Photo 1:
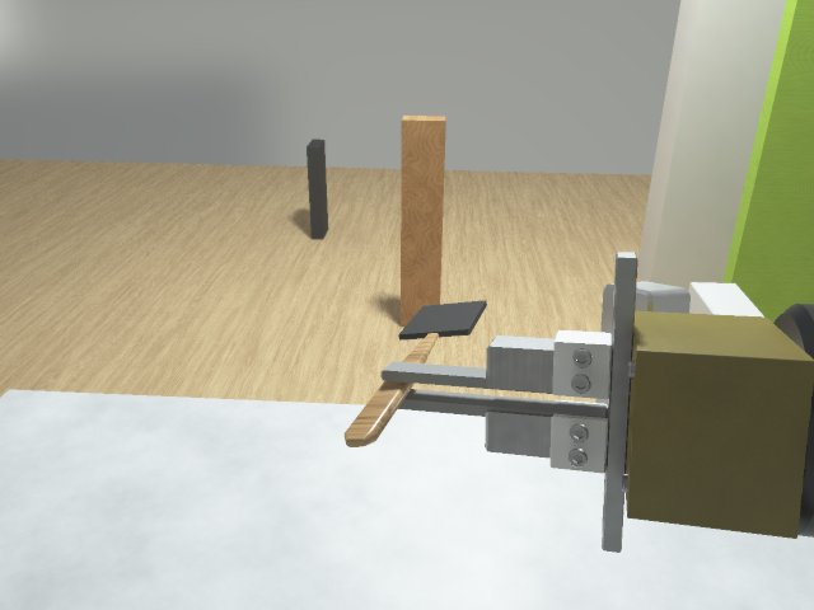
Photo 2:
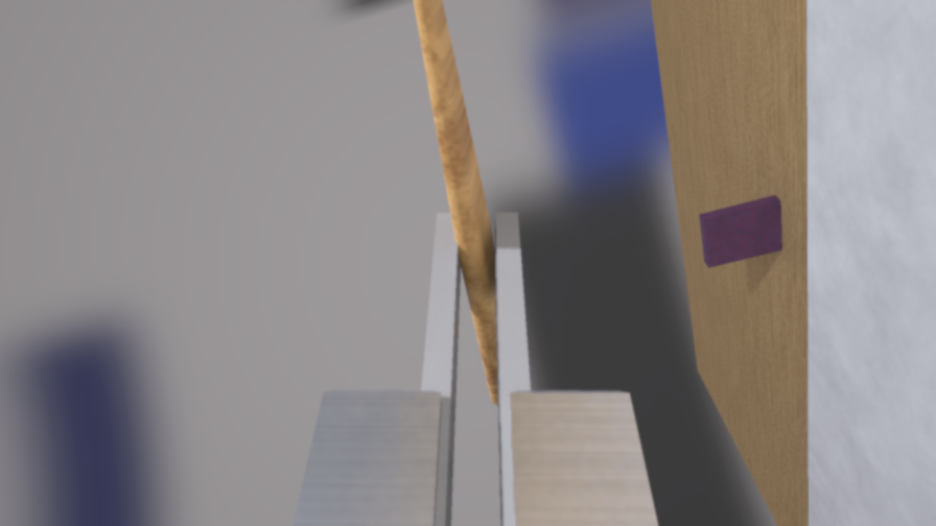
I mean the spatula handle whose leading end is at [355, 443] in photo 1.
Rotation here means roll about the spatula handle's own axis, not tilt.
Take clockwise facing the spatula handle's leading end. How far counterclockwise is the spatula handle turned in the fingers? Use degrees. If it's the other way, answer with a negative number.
8
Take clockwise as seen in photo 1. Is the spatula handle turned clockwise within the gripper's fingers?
No
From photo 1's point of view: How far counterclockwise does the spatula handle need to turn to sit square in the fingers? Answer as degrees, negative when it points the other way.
-8
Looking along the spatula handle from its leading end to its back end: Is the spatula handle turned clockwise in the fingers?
No
